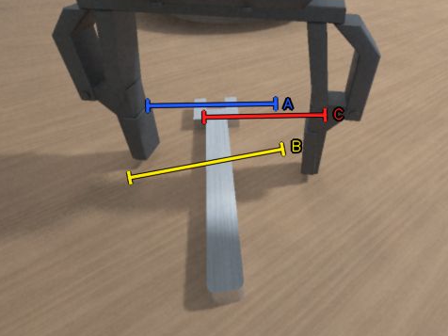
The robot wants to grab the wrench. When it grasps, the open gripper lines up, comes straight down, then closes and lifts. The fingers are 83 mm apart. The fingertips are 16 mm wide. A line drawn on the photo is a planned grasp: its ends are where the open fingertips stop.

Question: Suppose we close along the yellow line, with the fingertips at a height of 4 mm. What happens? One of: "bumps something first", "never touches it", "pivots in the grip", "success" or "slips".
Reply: success
